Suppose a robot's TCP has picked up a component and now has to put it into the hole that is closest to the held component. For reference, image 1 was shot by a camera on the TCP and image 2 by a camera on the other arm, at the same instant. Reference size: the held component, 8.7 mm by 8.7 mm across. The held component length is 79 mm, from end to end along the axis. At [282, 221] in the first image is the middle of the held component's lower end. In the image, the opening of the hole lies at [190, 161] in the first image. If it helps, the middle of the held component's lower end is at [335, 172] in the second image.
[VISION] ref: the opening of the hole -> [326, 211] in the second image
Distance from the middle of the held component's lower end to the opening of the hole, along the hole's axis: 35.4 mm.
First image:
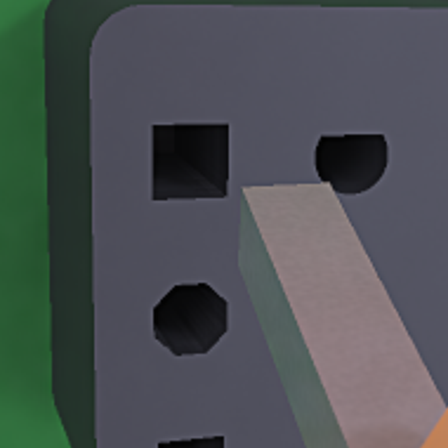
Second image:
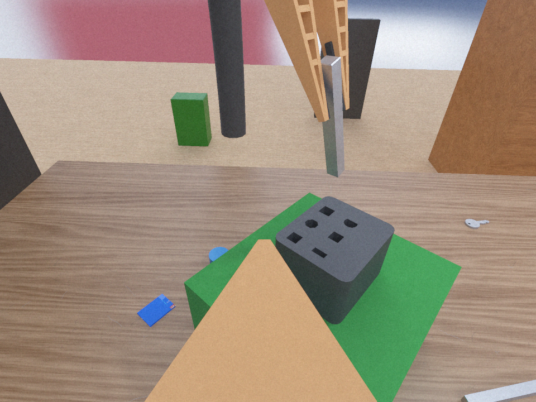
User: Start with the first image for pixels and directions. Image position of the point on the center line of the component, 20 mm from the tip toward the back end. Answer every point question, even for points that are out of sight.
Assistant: [331, 332]

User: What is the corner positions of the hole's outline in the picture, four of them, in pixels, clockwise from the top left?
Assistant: [151, 124], [228, 123], [228, 197], [152, 200]

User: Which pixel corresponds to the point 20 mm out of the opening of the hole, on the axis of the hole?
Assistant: [229, 194]

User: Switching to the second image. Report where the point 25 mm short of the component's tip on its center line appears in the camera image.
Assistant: [333, 143]

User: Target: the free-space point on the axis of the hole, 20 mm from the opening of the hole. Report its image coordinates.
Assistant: [330, 189]

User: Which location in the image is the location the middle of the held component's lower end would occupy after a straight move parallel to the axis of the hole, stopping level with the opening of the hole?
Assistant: [328, 211]

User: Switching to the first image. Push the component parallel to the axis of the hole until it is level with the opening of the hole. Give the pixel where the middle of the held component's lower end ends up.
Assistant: [204, 159]

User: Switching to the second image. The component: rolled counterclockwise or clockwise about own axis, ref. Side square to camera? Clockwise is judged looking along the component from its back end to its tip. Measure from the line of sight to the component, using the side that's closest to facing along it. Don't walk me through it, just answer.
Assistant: Clockwise

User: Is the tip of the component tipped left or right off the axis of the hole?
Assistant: Right

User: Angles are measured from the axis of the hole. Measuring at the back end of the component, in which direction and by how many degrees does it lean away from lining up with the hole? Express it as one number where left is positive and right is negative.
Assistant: +9.6°

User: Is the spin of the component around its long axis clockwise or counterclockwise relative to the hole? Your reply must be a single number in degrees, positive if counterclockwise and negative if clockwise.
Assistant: 1.6

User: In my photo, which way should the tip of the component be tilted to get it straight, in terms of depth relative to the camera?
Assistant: Toward the camera

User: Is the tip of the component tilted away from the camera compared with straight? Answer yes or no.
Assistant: yes

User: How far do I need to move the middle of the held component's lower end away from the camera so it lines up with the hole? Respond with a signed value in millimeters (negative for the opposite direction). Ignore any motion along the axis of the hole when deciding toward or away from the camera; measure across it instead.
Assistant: 0.6
